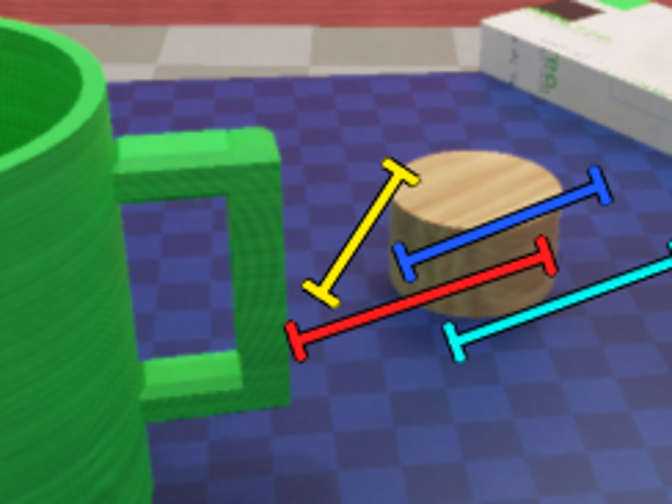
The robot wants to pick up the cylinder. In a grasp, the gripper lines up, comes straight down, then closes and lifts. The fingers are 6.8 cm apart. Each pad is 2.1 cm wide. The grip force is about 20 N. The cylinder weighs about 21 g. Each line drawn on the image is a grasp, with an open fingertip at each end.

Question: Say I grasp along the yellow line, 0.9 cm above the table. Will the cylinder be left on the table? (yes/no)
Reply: yes
